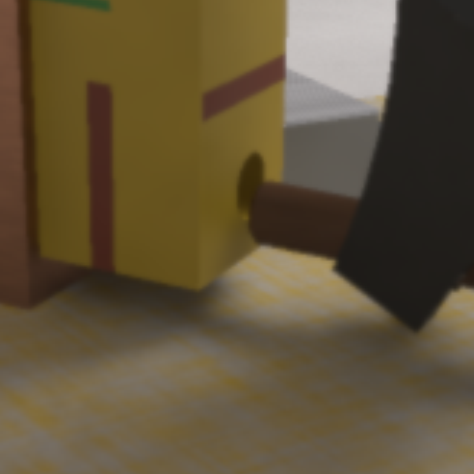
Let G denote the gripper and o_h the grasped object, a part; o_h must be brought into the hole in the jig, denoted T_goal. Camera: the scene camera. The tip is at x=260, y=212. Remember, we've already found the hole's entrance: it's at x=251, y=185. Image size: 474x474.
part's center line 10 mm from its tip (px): x=329, y=226
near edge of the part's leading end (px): x=249, y=210
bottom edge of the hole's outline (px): x=245, y=219
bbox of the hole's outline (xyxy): [236, 152, 265, 218]
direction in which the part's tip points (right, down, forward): [-0.95, -0.23, 0.22]
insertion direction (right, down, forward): [-0.95, -0.23, 0.22]
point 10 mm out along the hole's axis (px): x=320, y=199
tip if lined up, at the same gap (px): x=260, y=187
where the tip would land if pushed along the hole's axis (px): x=250, y=210
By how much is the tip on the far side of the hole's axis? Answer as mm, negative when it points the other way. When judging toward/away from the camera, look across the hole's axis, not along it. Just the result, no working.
1.2
